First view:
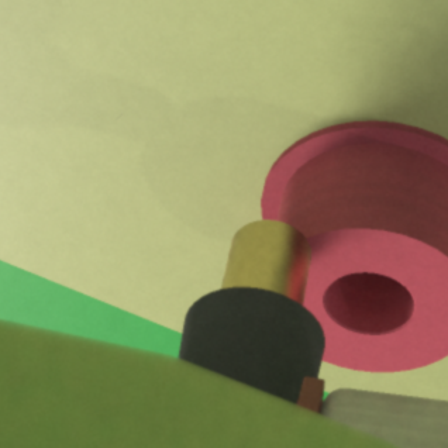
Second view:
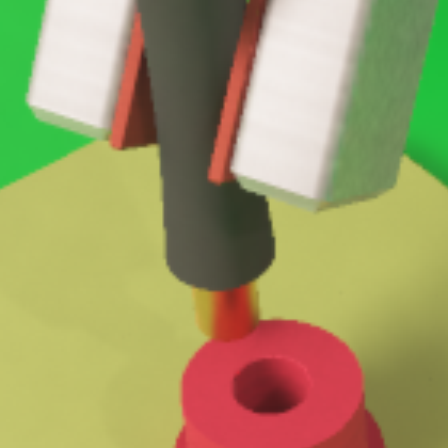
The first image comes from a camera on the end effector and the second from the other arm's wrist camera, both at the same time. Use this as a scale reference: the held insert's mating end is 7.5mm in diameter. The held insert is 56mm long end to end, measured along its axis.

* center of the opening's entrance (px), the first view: [369, 304]
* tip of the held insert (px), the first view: [271, 247]
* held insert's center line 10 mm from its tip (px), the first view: [255, 330]
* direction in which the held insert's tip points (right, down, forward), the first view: [0.14, -0.66, 0.73]
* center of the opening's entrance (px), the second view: [271, 384]
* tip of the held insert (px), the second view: [228, 319]
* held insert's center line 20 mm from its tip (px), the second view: [213, 188]
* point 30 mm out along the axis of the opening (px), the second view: [250, 180]
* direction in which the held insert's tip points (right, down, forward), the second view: [0.09, 0.81, 0.58]
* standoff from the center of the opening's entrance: 0 mm
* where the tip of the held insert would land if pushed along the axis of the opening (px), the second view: [228, 320]
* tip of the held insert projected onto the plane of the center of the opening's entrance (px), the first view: [272, 246]
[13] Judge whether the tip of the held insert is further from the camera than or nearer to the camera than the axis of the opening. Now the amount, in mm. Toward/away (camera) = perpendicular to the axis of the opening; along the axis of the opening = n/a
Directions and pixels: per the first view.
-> 6 mm nearer
